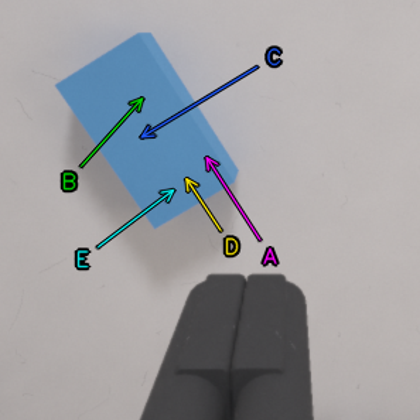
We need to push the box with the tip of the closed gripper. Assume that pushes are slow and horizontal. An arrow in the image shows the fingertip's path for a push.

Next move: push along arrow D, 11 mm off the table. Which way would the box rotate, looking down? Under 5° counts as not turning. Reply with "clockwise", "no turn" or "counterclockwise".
no turn
